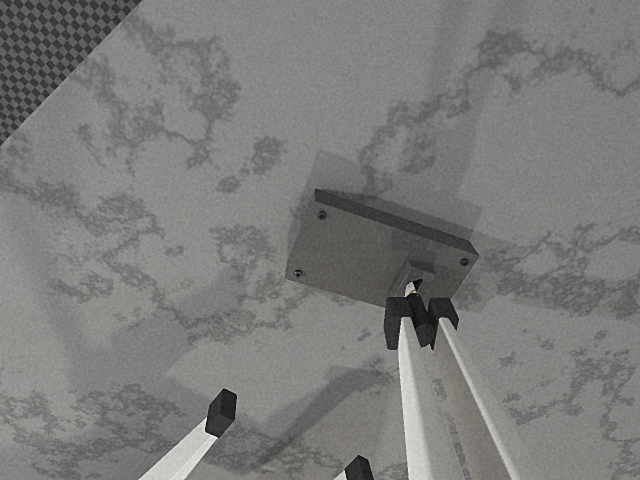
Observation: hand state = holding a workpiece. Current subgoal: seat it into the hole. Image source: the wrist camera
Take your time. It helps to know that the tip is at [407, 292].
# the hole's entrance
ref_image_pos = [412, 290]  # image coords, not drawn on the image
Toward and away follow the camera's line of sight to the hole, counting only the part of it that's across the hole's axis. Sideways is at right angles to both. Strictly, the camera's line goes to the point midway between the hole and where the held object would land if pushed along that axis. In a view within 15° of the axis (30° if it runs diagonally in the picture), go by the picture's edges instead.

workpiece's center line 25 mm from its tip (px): [420, 329]
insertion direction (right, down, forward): [0.00, -0.49, 0.87]
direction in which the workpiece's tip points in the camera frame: [-0.03, -0.52, 0.85]
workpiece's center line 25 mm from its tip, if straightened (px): [419, 327]
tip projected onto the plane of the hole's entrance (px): [407, 289]
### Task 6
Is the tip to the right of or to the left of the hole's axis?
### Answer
left
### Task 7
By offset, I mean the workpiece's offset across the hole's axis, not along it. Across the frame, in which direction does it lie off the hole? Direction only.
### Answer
left
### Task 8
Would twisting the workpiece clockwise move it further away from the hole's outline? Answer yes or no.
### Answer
No
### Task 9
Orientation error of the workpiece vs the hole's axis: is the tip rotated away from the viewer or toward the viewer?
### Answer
toward
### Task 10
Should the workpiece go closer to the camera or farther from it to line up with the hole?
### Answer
Farther
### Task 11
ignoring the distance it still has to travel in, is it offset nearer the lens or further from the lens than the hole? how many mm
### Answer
nearer the lens, 1.2 mm
